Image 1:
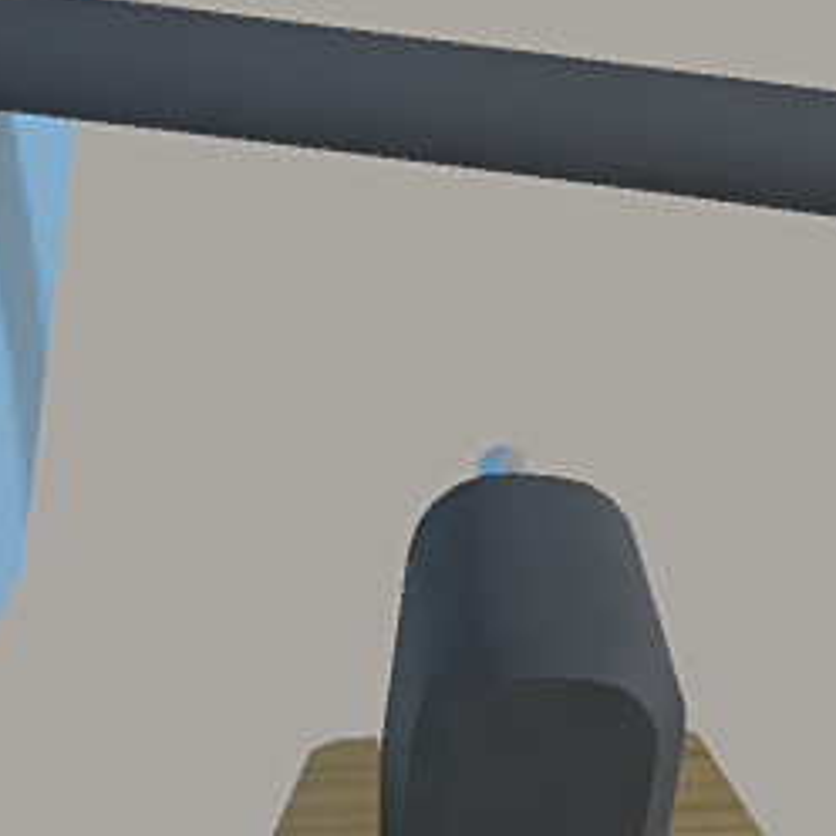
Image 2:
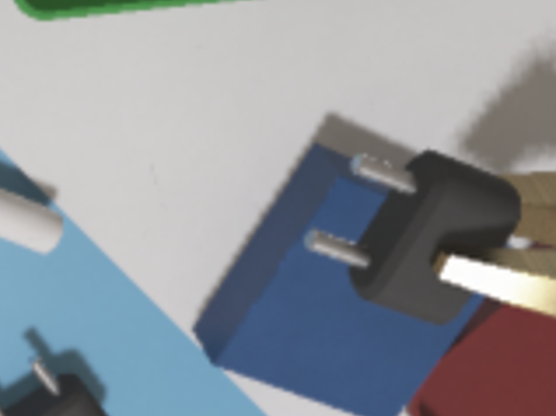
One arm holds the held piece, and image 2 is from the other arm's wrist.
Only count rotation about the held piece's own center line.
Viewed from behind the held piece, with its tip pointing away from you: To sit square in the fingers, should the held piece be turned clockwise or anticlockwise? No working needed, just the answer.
anticlockwise
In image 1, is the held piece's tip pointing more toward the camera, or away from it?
away
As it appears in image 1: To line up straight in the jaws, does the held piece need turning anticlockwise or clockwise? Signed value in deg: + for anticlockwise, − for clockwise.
7
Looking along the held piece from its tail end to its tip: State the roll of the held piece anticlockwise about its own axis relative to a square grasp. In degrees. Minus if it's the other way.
-7
